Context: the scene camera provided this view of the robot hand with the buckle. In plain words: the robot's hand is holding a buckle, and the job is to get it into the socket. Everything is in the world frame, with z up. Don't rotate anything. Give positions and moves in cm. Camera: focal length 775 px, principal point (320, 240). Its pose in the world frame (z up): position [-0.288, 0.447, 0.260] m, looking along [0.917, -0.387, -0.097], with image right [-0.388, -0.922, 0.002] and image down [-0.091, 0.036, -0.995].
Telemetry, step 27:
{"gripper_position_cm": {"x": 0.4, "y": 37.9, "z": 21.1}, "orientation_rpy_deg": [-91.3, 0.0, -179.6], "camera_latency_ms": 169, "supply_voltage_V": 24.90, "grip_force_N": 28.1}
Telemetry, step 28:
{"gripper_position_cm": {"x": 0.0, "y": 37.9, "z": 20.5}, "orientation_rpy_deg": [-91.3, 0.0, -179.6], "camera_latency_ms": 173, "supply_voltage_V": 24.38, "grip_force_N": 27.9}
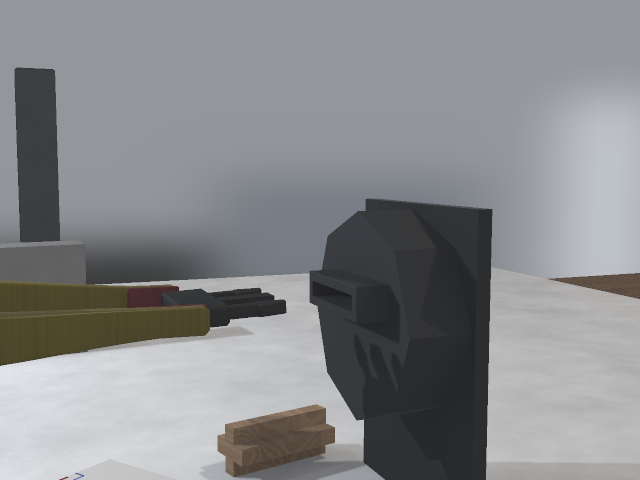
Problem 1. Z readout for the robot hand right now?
20.5 cm

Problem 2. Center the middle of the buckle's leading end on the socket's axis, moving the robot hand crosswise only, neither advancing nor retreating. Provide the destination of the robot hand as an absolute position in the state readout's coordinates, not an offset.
{"x": -1.0, "y": 37.9, "z": 20.7}

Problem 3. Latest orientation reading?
[-91.3, 0.0, -179.6]

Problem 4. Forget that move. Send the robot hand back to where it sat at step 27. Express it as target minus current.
{"x": 0.4, "y": 0.0, "z": 0.6}
